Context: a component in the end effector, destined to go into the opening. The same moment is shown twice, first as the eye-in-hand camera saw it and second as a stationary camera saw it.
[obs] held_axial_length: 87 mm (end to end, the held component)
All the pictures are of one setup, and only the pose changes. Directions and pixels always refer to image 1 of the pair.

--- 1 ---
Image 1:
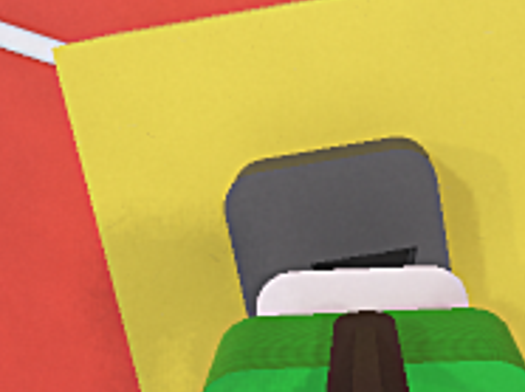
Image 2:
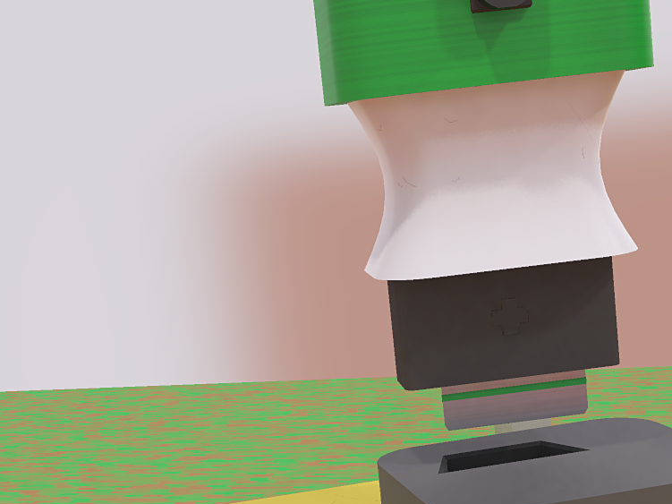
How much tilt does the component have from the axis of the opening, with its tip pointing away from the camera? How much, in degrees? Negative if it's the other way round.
+1

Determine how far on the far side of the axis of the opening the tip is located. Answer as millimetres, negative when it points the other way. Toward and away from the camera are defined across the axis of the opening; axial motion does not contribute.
+0.2

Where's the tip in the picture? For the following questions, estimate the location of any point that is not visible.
[360, 286]

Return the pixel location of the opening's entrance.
[367, 275]

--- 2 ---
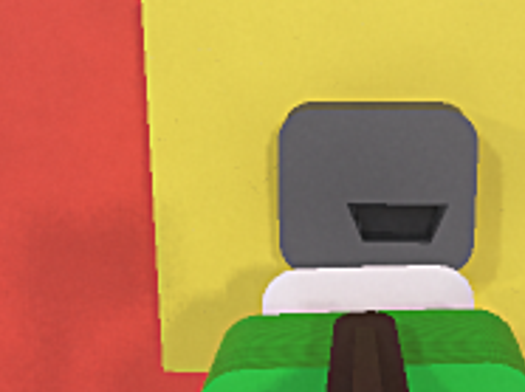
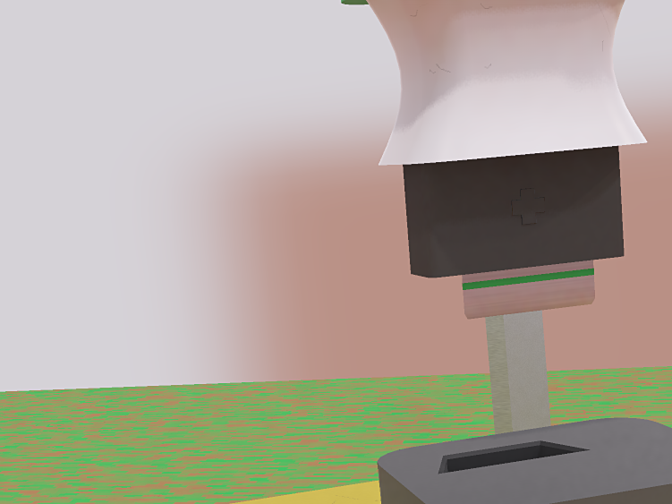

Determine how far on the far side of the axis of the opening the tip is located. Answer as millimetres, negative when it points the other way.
+7.8

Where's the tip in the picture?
[368, 283]

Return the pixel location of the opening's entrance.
[397, 223]

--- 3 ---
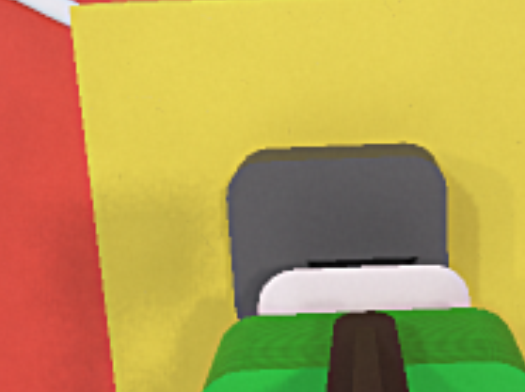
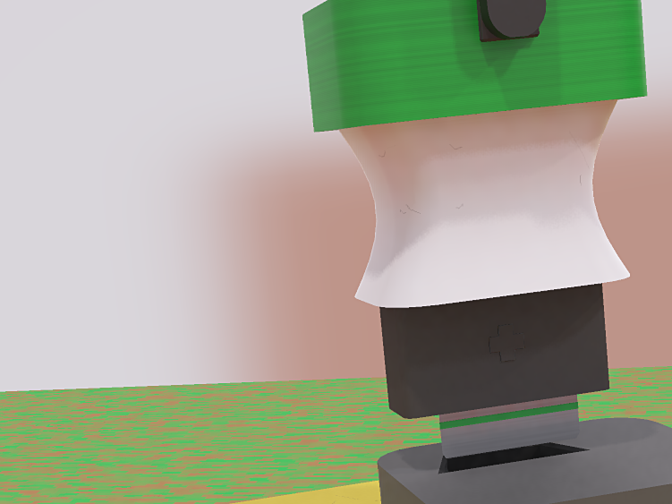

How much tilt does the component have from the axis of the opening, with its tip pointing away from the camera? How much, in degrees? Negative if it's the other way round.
0

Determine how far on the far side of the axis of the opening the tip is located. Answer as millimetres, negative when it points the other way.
0.0

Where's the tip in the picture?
[363, 283]

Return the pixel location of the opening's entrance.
[363, 280]

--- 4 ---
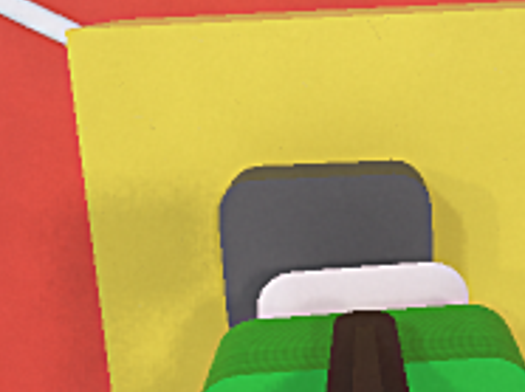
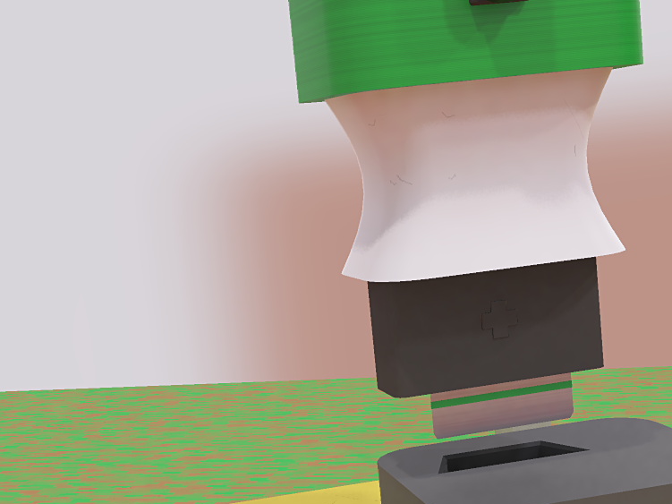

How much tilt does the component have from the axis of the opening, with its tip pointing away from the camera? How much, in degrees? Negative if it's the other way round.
0

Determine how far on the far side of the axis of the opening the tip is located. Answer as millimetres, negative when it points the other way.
-6.3

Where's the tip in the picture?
[363, 283]

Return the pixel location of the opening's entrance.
[351, 294]
